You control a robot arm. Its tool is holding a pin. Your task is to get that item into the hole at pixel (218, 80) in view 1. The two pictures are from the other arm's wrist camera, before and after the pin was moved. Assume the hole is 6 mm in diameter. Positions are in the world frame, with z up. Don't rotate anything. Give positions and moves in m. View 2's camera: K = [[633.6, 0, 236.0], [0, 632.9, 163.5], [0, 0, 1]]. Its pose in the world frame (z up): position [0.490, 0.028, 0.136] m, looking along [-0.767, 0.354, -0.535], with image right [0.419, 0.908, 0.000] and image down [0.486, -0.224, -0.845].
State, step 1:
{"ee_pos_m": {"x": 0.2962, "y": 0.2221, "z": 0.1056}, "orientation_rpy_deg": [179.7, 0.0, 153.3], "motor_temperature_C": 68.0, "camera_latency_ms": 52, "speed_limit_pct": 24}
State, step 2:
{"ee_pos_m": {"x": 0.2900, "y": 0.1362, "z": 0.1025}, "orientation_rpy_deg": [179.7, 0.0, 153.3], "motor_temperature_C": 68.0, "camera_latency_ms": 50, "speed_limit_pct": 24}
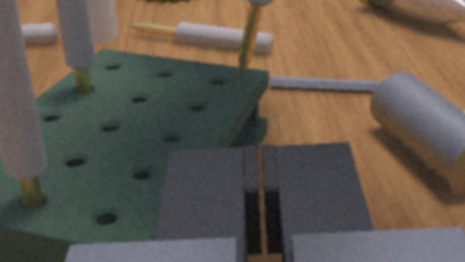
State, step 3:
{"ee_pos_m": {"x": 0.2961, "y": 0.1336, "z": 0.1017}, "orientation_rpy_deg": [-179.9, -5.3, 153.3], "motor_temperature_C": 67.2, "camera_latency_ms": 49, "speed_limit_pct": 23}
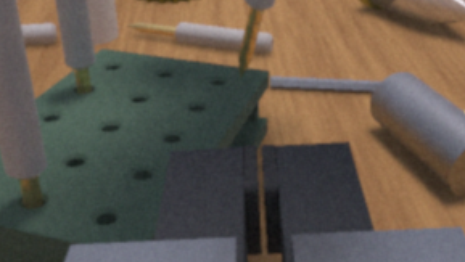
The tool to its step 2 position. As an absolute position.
{"x": 0.2900, "y": 0.1362, "z": 0.1025}
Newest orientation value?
[-179.9, -5.3, 153.3]
